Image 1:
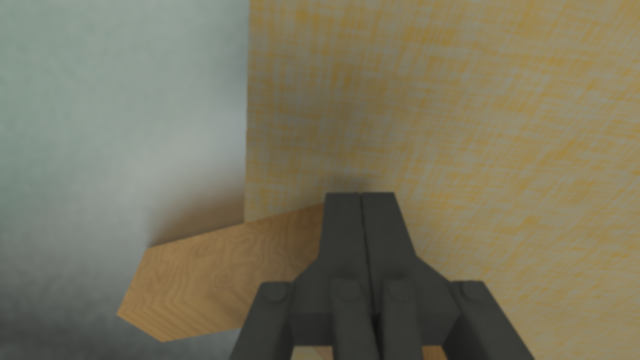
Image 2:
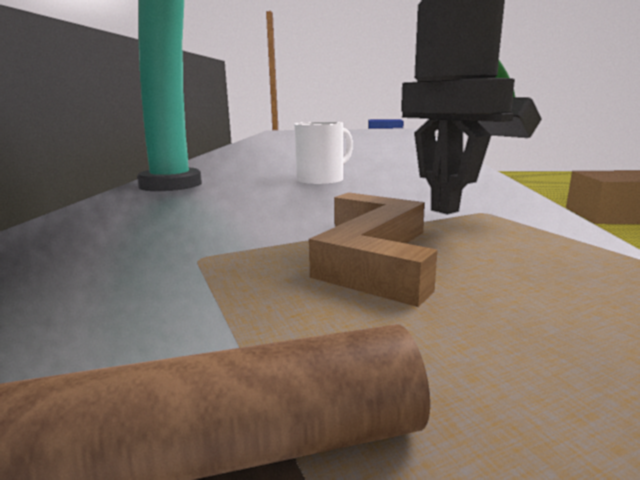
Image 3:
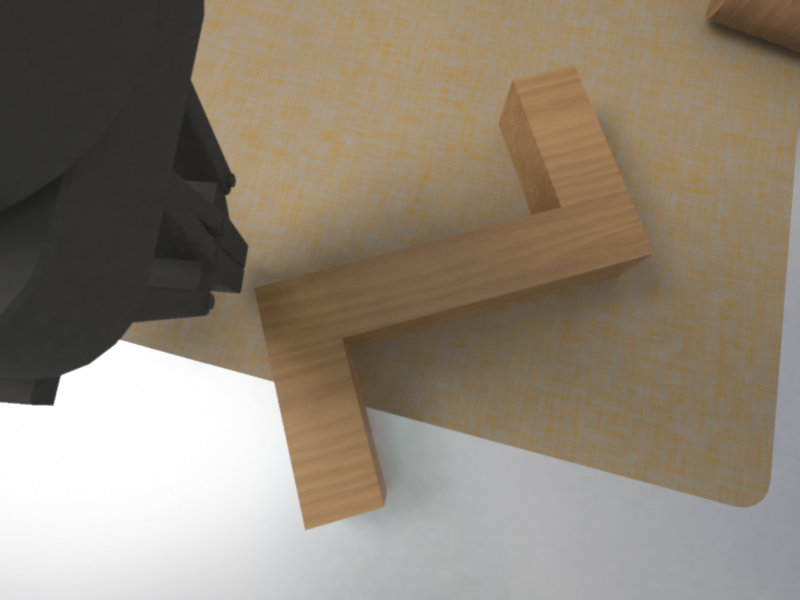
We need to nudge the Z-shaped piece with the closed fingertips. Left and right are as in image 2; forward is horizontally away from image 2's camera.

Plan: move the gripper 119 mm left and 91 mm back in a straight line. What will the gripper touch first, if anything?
The Z-shaped piece
